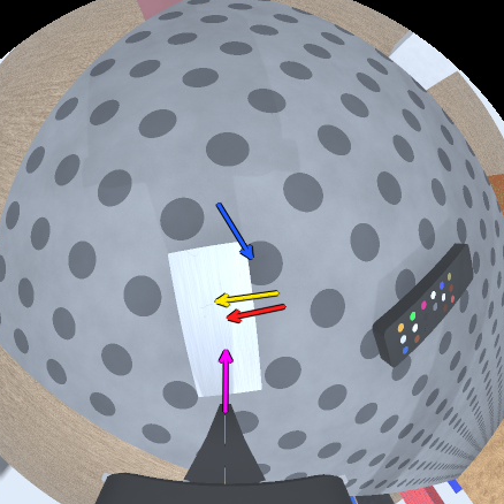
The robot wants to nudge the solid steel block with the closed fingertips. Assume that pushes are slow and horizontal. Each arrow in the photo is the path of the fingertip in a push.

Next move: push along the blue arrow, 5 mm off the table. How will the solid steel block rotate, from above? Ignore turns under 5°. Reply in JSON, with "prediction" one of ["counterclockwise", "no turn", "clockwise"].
{"prediction": "clockwise"}
